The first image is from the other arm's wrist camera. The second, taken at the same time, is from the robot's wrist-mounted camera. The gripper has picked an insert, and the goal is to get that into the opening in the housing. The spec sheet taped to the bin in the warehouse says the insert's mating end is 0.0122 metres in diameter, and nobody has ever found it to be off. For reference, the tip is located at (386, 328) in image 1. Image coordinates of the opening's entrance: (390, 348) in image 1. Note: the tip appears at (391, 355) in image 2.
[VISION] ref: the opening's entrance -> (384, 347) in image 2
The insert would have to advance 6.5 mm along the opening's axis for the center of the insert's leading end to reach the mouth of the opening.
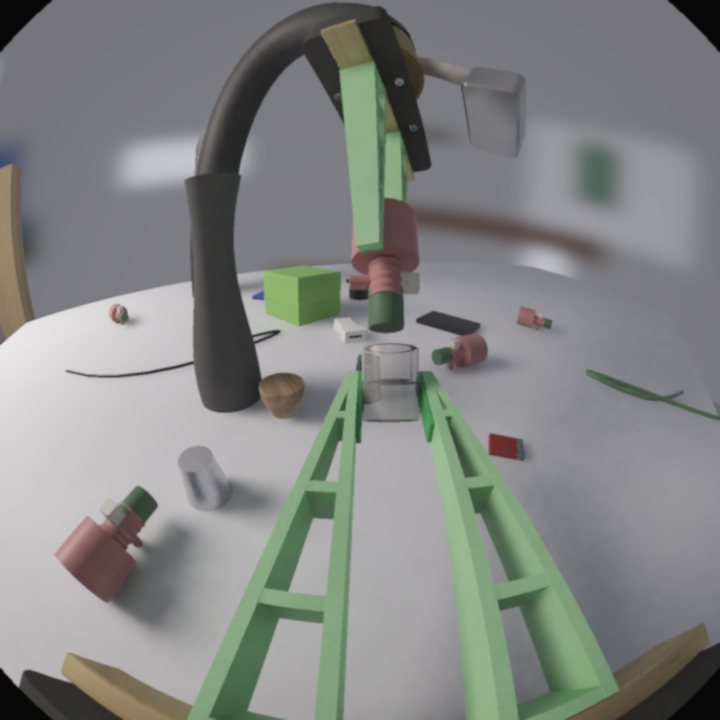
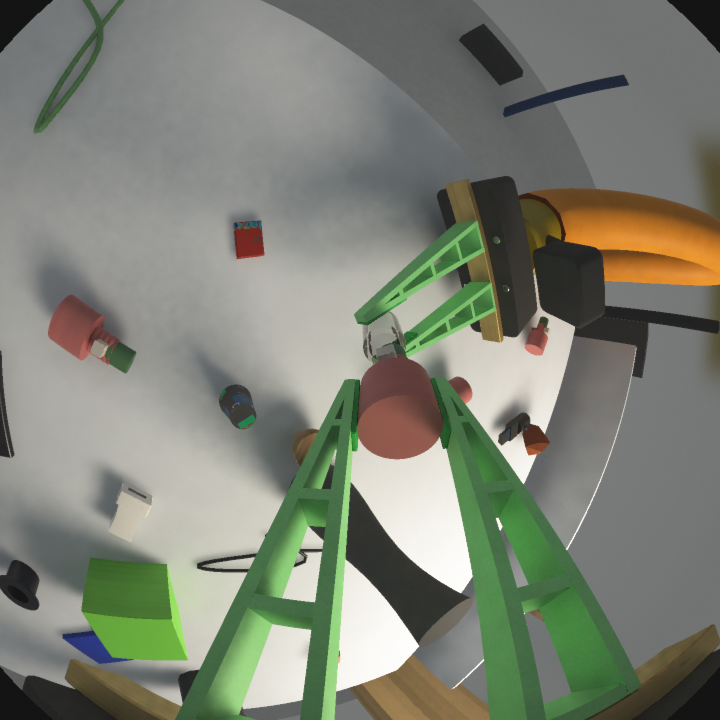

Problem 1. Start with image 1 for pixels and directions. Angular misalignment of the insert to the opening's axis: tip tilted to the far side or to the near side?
Near side
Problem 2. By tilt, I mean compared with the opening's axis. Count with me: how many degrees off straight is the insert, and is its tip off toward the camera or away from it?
2 degrees, toward the camera.
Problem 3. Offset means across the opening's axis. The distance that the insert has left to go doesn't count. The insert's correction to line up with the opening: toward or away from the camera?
Away
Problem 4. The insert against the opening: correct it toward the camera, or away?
away
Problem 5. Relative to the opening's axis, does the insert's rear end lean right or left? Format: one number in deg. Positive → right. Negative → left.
1
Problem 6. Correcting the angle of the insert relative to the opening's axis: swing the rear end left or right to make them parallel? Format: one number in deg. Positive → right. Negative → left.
-1
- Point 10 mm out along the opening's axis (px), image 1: (389, 320)
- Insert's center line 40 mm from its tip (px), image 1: (384, 230)
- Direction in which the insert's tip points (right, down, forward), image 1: [-0.02, 0.98, -0.19]
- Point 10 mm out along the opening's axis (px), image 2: (386, 358)
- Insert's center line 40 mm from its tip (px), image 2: (398, 416)
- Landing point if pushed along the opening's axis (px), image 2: (390, 348)
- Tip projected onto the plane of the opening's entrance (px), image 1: (386, 347)
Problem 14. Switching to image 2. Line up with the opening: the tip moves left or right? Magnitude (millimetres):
Left, 2.1 mm
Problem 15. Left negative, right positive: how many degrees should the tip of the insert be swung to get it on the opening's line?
-2°
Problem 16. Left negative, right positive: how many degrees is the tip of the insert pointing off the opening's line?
2°
